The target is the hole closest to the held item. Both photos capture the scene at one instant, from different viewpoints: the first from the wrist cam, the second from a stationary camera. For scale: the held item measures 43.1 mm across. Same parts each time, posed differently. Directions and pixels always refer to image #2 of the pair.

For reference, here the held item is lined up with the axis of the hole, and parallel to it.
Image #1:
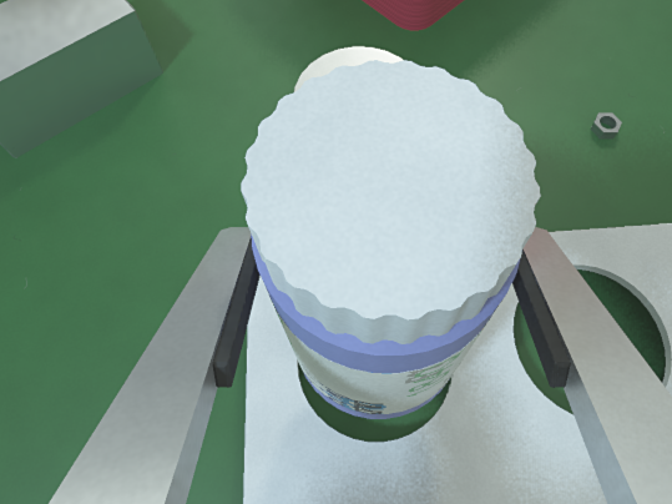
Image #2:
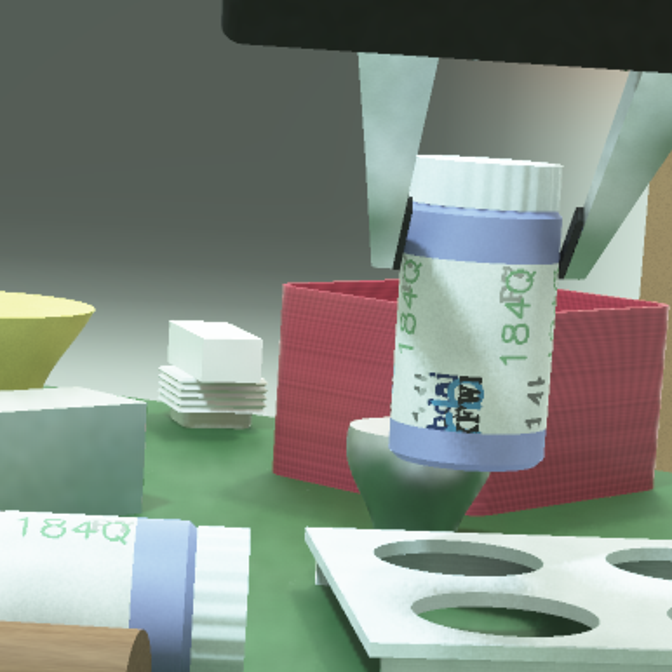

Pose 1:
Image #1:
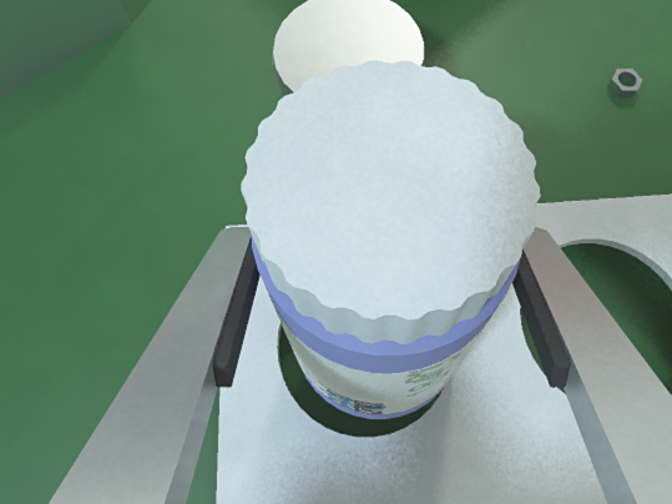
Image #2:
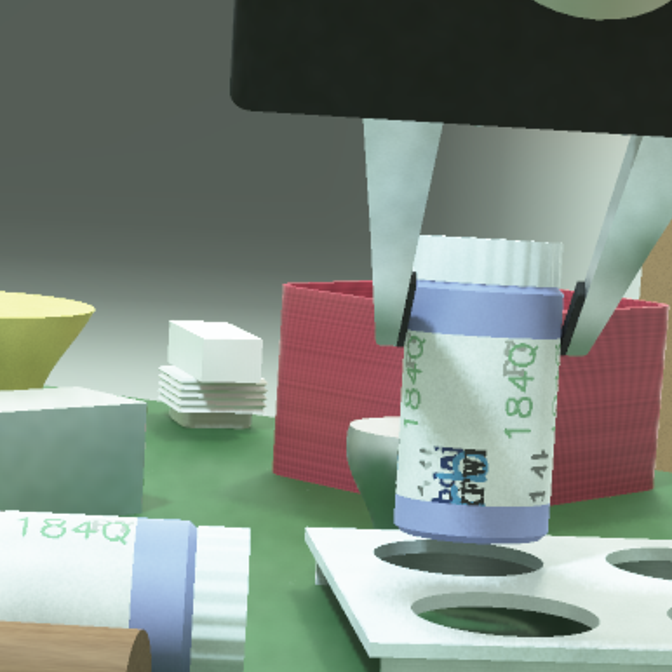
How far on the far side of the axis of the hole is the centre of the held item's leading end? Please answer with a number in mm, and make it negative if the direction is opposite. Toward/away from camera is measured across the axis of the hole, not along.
1.5

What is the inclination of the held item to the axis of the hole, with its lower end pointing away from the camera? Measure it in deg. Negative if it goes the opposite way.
-4

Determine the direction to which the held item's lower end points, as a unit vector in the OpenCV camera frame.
[-0.06, 0.99, 0.11]
